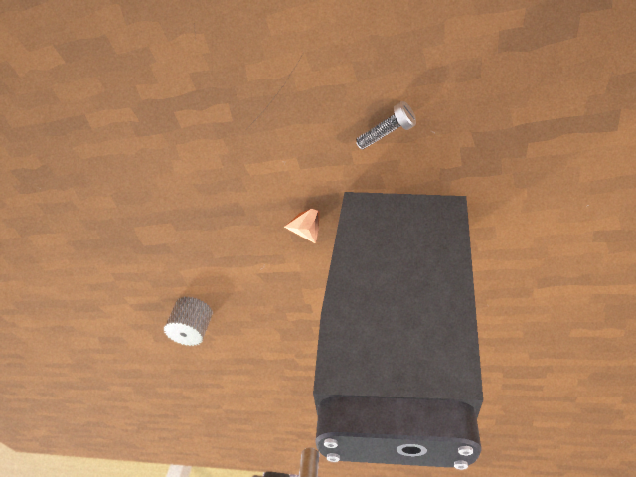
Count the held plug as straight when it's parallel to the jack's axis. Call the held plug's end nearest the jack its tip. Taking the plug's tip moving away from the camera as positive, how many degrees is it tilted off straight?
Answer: 11°
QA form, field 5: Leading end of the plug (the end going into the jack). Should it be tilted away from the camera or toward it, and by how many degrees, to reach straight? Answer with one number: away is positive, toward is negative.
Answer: -11°
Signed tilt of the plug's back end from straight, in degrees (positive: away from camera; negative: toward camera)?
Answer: -11°
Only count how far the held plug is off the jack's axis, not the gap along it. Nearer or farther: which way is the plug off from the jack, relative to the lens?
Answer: Nearer
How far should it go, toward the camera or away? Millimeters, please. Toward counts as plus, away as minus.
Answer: -10.8 mm
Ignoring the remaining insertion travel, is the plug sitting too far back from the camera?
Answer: No.
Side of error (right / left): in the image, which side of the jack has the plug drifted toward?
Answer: Left
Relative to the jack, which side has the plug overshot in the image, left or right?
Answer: Left
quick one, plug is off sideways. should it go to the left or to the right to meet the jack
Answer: to the right
